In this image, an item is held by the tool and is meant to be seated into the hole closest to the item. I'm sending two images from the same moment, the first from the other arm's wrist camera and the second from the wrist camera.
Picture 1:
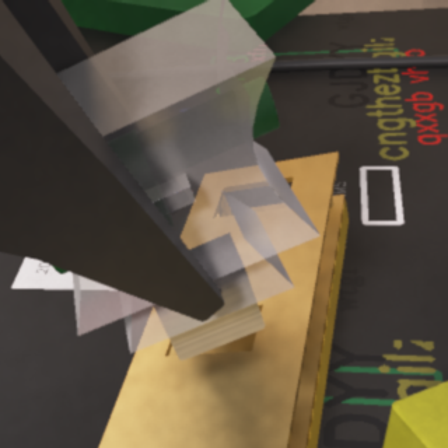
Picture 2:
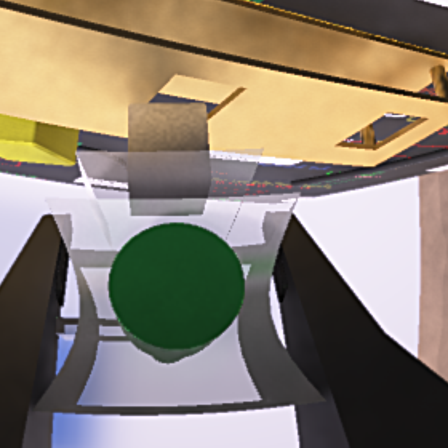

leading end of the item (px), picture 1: [216, 326]
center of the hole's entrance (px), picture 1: [214, 330]
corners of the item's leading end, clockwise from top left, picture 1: [172, 323], [248, 293], [263, 328], [182, 360]
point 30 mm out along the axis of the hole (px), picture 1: [182, 236]
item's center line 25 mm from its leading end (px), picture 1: [183, 247]
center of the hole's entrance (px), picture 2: [188, 103]
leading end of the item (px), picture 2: [166, 125]
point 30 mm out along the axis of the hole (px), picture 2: [193, 225]
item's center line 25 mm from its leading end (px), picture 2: [168, 226]
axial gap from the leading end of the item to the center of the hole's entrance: 5.3 mm
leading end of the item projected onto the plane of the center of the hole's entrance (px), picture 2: [165, 105]
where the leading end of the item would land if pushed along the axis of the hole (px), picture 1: [221, 341]
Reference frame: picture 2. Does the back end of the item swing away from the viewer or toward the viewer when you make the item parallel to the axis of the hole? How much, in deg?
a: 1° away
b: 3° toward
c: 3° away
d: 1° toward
c
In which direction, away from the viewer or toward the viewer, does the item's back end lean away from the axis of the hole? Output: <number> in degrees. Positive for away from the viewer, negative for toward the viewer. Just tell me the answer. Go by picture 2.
-3
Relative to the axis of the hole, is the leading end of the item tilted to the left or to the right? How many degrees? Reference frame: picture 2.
0°
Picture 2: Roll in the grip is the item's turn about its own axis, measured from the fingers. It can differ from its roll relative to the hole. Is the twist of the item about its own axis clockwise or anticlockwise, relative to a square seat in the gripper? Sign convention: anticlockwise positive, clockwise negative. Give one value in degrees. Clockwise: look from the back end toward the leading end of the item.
1
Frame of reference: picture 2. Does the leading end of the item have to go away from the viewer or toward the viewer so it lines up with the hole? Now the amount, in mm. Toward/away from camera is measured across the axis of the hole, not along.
0.6 mm toward
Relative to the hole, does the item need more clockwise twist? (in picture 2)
Yes.
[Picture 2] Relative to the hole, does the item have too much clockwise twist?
No.
